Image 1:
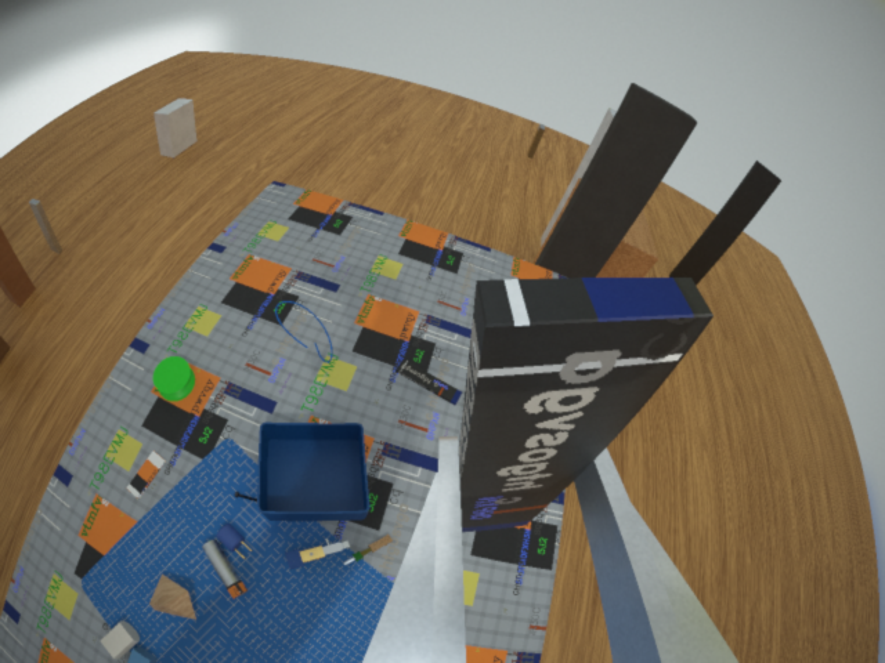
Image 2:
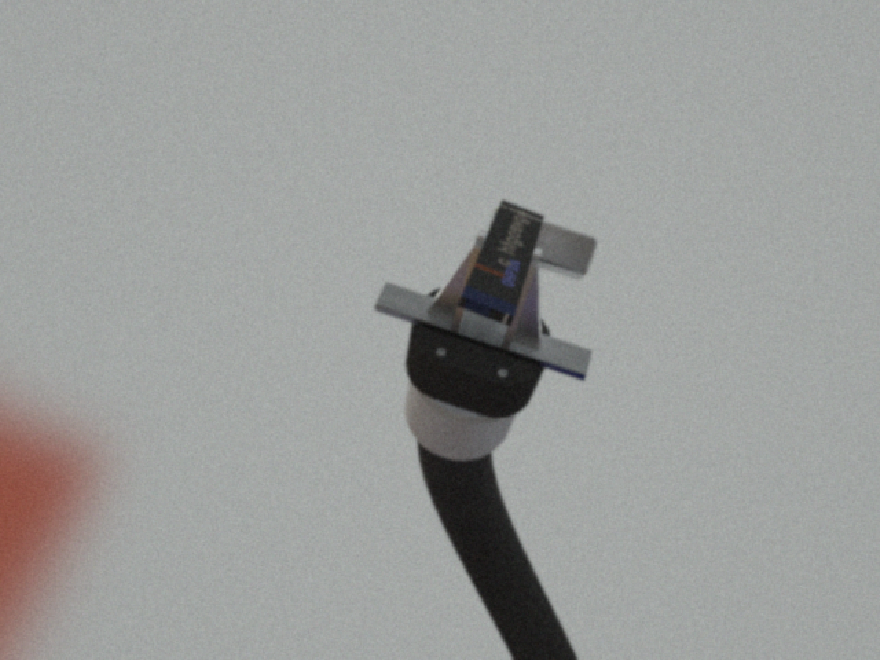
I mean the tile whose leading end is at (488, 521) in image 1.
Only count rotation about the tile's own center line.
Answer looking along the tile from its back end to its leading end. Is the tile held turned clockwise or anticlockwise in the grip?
Anticlockwise
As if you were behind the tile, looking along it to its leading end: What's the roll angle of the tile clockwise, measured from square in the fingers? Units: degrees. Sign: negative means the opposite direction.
-4
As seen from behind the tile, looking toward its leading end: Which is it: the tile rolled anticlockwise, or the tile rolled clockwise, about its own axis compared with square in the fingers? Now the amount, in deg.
Anticlockwise, 4°
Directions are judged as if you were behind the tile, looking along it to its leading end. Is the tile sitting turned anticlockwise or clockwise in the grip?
Anticlockwise
